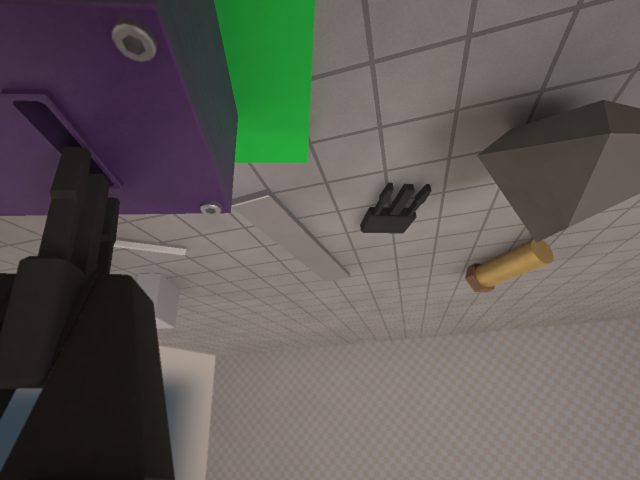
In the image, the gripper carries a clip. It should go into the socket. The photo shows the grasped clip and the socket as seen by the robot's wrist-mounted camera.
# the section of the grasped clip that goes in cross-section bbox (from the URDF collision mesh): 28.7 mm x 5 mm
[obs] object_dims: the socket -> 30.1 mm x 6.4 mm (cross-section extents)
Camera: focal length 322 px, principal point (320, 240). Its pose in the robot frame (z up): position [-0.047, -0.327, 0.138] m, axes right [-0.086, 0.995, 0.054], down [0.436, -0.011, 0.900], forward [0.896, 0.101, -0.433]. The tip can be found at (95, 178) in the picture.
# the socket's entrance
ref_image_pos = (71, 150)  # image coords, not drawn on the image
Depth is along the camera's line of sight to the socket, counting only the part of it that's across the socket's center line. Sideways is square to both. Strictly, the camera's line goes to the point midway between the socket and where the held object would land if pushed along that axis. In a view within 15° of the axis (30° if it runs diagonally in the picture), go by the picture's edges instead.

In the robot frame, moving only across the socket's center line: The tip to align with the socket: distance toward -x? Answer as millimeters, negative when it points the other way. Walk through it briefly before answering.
Move to the right ≈ -6.4 mm, along [0.59, 0.81, 0.00]
Move away from the viewer ≈ -6.8 mm, along [0.81, -0.59, 0.00]
x: -6.4 × 0.59 + -6.8 × 0.81 = -9.3 mm
Final answer: 9.3

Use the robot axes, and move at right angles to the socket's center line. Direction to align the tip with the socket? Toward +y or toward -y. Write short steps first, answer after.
Move to the right ≈ -6.4 mm, along [0.59, 0.81, 0.00]
Move away from the viewer ≈ -6.8 mm, along [0.81, -0.59, 0.00]
y: -6.4 × 0.81 + -6.8 × -0.59 = -1.2 mm
Final answer: -y

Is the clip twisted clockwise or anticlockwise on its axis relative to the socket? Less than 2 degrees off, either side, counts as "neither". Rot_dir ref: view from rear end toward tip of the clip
Clockwise

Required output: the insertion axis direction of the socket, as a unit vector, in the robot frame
[0.00, 0.00, -1.00]

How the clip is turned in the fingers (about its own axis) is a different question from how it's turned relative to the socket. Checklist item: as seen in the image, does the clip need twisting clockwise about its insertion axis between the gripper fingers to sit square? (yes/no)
No

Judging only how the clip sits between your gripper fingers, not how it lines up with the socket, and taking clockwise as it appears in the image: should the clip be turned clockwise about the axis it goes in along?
No

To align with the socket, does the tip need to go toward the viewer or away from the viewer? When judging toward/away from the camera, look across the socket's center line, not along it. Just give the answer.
Toward

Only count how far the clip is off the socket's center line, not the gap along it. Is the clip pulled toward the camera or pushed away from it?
pushed

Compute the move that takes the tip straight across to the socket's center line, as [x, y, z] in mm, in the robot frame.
[-9.3, -1.1, 0.0]

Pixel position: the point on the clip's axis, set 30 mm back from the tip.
(75, 285)

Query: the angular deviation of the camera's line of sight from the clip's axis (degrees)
59 degrees

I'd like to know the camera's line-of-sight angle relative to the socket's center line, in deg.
56 degrees

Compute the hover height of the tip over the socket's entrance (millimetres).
1.4 mm

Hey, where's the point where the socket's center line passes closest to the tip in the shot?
(70, 155)

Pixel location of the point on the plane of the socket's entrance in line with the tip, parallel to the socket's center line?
(96, 174)

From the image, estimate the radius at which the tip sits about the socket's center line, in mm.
9.4 mm
